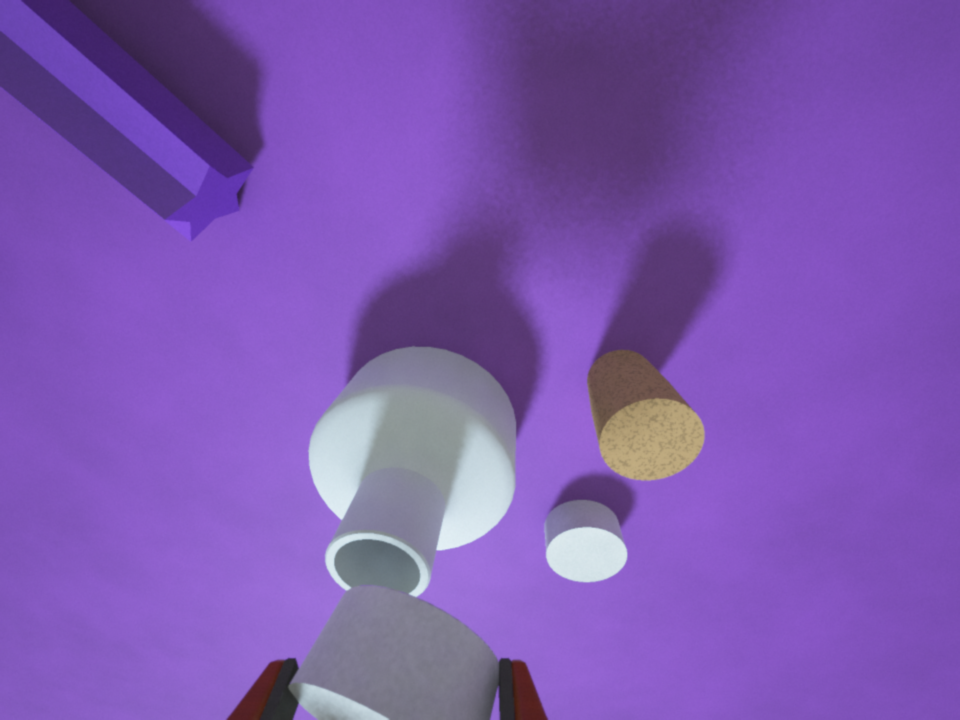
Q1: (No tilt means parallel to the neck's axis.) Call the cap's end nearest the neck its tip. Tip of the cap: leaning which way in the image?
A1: Right

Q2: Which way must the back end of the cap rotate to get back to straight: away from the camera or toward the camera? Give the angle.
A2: Toward the camera, 11°

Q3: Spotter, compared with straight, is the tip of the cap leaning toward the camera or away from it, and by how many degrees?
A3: Toward the camera, 11°

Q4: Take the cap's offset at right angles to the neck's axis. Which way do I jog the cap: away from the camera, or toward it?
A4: away

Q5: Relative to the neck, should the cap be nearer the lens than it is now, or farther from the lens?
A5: Farther

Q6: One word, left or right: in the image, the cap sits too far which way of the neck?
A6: right

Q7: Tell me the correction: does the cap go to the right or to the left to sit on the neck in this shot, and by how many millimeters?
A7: To the left, 10.9 millimeters
